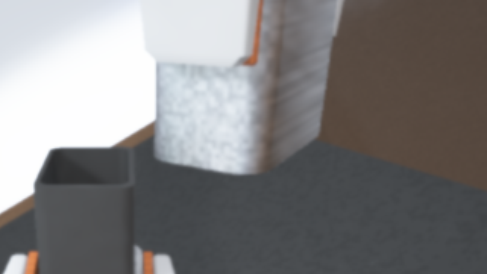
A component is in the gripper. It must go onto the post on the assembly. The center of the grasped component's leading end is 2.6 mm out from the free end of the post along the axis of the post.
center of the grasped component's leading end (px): [239, 145]
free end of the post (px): [87, 164]
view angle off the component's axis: 75 deg
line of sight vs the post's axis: 75 deg
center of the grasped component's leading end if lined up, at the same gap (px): [87, 150]
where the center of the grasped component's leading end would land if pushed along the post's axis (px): [238, 159]
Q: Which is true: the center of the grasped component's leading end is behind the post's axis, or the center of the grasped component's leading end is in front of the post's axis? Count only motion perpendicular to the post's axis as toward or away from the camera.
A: behind
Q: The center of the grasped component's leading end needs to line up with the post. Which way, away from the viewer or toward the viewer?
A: toward
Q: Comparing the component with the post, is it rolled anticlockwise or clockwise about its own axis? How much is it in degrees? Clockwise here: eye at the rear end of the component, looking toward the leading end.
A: 33 deg clockwise
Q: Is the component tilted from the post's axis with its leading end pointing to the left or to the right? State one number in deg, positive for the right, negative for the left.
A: 1
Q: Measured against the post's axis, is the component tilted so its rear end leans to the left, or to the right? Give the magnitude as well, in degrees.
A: 1 deg left
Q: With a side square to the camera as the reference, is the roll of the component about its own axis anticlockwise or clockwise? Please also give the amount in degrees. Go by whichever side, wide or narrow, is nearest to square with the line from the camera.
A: 23 deg clockwise
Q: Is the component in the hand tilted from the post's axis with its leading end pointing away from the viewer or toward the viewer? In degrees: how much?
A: 2 deg away
